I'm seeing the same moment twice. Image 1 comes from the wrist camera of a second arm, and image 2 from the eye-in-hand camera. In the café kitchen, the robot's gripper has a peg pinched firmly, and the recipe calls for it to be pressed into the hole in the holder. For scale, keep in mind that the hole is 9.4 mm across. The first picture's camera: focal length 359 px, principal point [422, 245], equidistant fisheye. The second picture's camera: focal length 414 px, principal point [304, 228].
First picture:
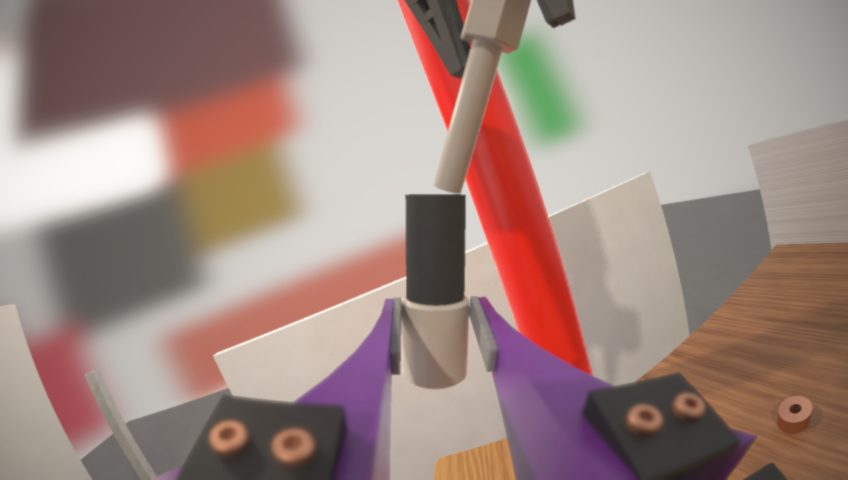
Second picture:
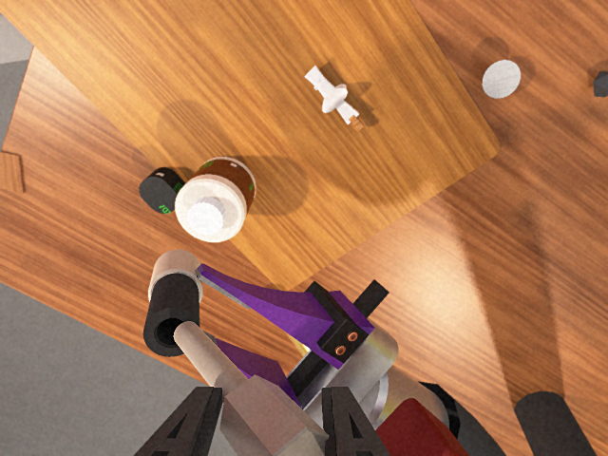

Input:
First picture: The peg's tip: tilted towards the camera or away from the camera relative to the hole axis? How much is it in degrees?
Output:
Away, 15°
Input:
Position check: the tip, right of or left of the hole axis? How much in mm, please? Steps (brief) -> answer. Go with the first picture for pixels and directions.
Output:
Tip at [447, 188], hole at [435, 194]
Gap along the axis ≈ 1.6 mm
Pushed straight in, it lands at [447, 194]
Its miss has a component of 11.7 px right
Scale that way ≈ 3.6 px/mm
Offset = 11.7 / 3.6 = 3.2 mm
Answer: Right, 3.2 mm
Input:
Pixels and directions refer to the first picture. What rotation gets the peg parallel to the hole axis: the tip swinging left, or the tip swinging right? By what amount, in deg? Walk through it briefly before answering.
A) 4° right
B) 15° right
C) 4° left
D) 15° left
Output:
Tip at [447, 188]
50 mm back along its center line: [496, 13]
If it were straight, that would be at [445, 22]
The difference has a component of 47.9 px right
At about 3.61 px/mm, that's 47.9 / 3.61 = 13.3 mm
Its tail end leans asin(13.3 / 50) = 15° that way, so its tip points left
Answer: B
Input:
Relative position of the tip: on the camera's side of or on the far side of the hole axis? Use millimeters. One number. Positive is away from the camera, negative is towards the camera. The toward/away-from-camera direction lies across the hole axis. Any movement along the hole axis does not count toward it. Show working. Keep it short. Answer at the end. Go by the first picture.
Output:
The first picture: tip at [447, 188], hole at [435, 194]
The second picture: tip at [186, 333], hole at [172, 332]
Let g be the gap along the axis, d the offset away from the first picture's camera, and s the offset to the right in the first picture
s ≈ 3.2 mm
In the first picture it looks 1.6 mm out along the axis: 1.0 g - 0.01 d = 1.6
In the second picture it looks 4.3 mm across the axis (right is positive): -0.78 d + 0.62 s = 4.3
Solving: g = 1.6 mm, d = -3.0 mm
Answer: -3.0
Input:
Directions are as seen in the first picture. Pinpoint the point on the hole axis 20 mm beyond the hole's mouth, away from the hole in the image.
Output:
[435, 124]
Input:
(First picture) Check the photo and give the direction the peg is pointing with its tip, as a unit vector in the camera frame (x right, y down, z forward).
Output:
[-0.25, 0.89, 0.38]
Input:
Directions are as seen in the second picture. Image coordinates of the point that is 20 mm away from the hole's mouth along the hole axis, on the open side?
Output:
[168, 369]
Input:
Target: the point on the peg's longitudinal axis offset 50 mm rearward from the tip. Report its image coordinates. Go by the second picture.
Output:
[268, 428]
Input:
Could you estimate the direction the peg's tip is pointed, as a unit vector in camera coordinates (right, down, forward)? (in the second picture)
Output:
[-0.58, -0.22, 0.78]
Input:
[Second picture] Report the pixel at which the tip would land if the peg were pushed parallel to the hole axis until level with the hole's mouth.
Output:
[186, 330]
